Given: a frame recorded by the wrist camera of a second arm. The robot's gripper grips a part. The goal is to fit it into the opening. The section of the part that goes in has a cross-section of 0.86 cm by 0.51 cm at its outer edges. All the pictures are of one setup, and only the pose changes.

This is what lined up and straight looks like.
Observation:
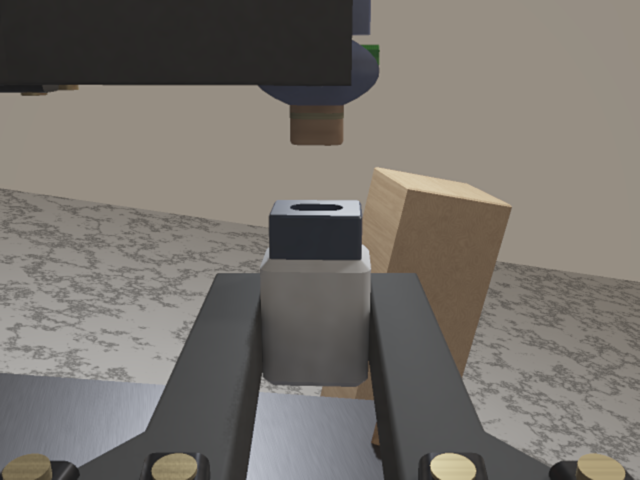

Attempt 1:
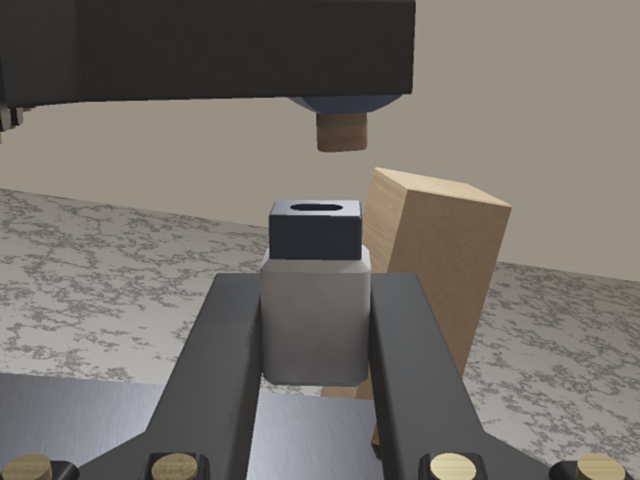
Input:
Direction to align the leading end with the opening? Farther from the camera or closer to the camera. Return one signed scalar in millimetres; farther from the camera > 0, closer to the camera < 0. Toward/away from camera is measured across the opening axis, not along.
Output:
-5.9
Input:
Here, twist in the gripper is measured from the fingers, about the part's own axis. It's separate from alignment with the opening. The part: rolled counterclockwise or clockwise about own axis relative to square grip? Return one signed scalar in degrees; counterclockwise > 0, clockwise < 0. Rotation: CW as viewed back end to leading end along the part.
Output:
-2
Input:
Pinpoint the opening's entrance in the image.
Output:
[316, 207]

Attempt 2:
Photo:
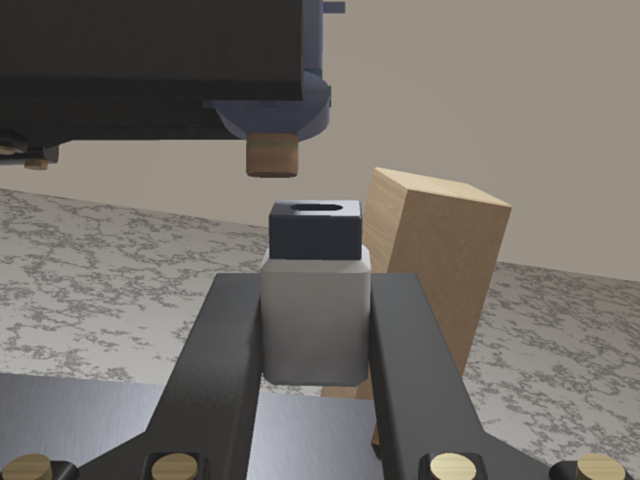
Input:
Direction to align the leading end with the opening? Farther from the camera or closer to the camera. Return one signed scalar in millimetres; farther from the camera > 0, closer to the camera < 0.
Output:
-0.9
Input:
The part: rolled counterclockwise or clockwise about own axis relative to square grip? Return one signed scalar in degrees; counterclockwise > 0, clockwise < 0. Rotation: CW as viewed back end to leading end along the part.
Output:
0
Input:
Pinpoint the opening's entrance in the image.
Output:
[316, 207]

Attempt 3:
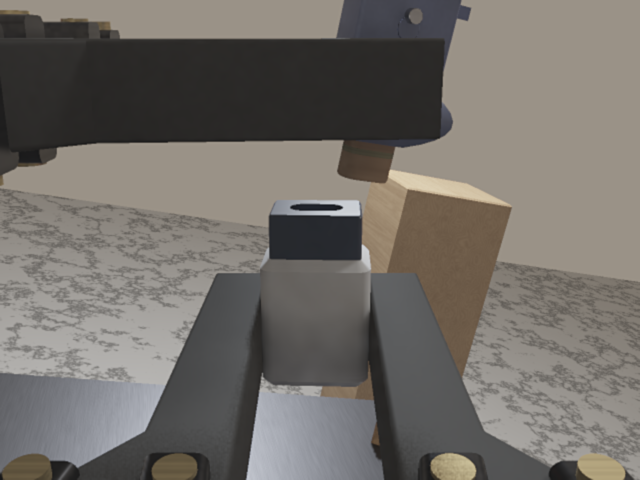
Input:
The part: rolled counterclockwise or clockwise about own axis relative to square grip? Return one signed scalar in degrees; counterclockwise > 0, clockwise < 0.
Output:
19
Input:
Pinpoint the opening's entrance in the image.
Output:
[316, 207]

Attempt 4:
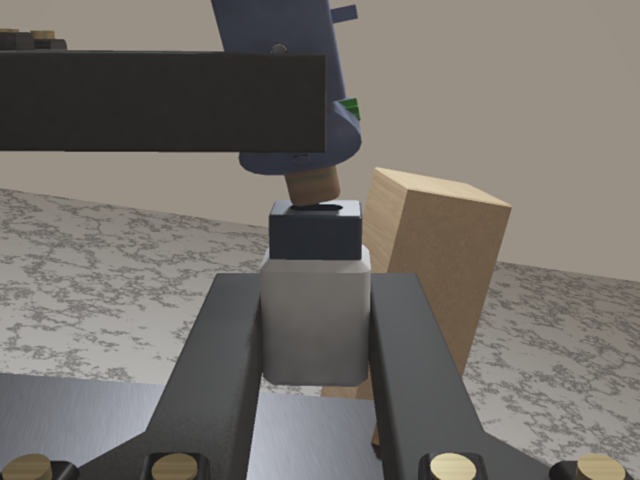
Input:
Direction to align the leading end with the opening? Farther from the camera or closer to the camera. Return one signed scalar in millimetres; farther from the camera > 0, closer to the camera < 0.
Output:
-2.0
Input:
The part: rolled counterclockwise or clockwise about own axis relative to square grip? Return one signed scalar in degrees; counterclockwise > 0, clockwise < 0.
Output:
-1
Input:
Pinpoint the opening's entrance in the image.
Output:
[316, 207]

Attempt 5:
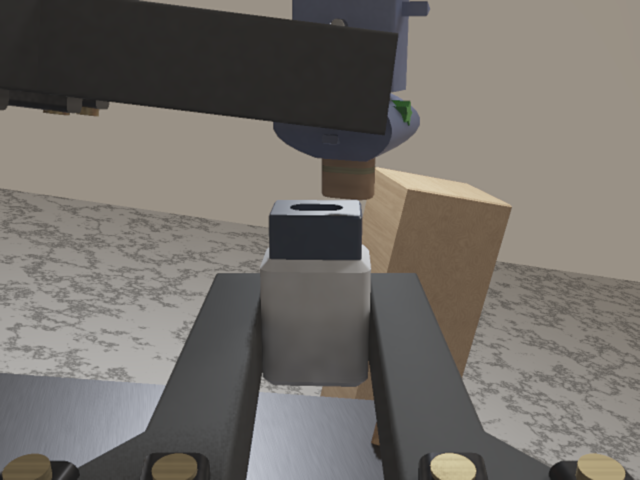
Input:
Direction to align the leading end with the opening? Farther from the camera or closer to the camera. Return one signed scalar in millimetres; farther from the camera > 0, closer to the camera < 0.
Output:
2.3
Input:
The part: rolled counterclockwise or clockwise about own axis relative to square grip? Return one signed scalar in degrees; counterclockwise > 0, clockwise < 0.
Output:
-22
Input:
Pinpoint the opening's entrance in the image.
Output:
[316, 207]
